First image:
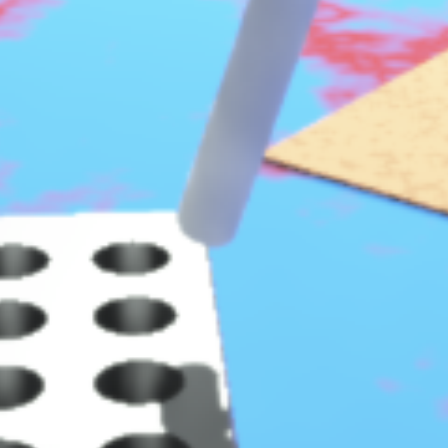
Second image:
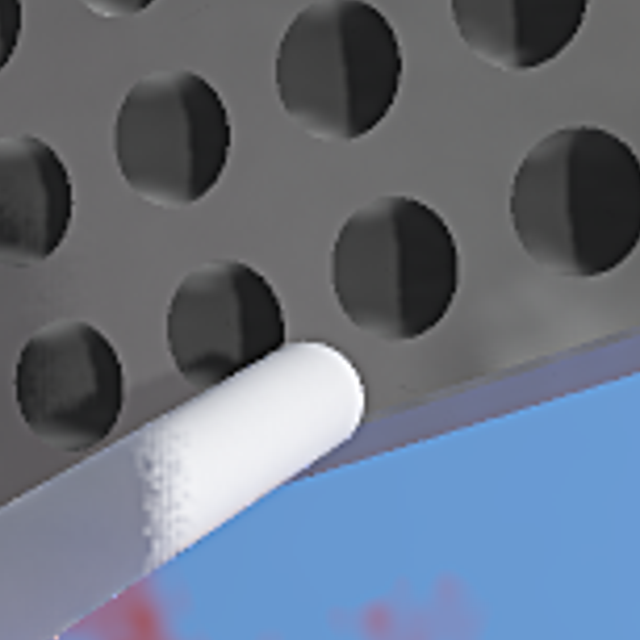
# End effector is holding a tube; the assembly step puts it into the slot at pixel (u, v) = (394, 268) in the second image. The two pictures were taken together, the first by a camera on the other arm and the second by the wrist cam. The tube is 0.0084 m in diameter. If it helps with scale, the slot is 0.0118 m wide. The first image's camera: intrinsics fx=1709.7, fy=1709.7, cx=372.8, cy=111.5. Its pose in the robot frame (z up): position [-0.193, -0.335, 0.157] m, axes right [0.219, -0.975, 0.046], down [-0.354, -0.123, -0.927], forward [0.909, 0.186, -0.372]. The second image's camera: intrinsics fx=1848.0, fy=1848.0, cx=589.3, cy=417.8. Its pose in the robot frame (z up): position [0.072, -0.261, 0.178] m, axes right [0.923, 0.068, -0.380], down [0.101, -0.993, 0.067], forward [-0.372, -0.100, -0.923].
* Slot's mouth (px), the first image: (134, 315)
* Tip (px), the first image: (204, 230)
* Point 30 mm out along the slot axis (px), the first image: (133, 108)
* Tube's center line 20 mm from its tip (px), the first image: (248, 103)
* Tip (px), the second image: (320, 390)
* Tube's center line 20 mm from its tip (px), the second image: (155, 492)
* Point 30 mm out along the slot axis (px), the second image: (179, 265)
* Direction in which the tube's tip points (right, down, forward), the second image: [0.42, -0.35, 0.83]
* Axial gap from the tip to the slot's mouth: 13.4 mm
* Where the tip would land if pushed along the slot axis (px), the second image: (404, 381)
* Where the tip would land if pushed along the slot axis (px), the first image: (203, 320)
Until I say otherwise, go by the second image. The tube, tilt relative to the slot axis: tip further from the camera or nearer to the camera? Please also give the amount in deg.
5° nearer
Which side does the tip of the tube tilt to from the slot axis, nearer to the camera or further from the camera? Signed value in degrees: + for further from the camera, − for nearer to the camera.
-5
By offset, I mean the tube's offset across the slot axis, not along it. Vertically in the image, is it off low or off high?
Low
